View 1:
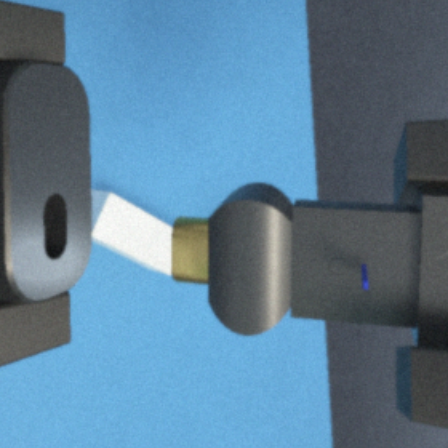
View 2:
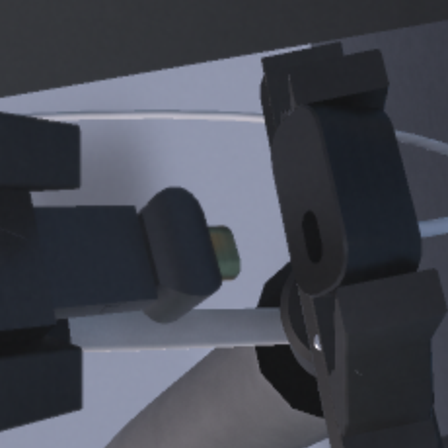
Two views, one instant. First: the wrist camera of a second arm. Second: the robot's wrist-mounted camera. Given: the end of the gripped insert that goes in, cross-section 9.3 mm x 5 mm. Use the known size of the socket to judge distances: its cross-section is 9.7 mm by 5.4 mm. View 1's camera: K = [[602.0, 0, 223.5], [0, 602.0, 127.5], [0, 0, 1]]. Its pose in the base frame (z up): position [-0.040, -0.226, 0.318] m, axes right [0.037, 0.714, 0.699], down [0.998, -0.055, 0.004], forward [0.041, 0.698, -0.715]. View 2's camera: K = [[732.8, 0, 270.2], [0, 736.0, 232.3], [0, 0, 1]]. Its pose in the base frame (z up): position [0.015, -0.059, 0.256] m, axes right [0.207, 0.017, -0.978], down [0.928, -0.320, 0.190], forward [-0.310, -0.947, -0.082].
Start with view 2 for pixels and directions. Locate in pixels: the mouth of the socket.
[312, 236]

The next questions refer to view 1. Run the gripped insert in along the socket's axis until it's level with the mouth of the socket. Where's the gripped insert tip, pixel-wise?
[68, 242]

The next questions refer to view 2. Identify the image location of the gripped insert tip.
[229, 252]

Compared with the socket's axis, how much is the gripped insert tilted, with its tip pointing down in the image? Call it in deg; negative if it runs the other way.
0

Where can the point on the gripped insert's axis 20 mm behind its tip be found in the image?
[116, 258]

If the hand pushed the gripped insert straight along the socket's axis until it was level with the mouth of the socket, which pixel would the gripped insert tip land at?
[323, 246]

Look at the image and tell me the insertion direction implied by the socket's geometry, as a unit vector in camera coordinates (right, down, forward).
[0.89, -0.04, 0.46]

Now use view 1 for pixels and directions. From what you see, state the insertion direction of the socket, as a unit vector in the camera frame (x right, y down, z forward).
[-0.93, 0.02, 0.37]

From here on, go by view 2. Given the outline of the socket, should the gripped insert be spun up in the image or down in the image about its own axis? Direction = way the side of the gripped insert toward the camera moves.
down

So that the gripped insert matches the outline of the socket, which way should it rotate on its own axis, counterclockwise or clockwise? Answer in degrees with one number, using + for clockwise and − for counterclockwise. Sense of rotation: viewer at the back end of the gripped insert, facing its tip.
5

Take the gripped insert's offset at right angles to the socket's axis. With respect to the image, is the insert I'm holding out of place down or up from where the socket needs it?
down

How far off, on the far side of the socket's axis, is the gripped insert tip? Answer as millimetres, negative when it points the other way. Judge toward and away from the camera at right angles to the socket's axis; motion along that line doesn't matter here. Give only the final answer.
-3.6

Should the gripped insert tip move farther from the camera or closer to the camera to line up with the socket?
farther

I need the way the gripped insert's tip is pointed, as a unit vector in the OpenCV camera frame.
[0.78, -0.03, 0.62]

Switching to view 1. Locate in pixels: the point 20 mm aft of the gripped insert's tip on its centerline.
[321, 259]

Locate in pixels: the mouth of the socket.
[55, 226]

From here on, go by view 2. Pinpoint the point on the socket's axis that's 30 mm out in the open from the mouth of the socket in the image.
[150, 245]

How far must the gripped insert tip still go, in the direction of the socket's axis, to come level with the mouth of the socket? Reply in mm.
18.0 mm

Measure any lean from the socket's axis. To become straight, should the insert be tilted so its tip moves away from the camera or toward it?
It should be tilted so its tip moves toward the camera.

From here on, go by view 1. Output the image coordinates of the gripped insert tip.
[176, 249]

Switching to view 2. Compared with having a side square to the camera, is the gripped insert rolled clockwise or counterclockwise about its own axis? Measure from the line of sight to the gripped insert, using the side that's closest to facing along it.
counterclockwise
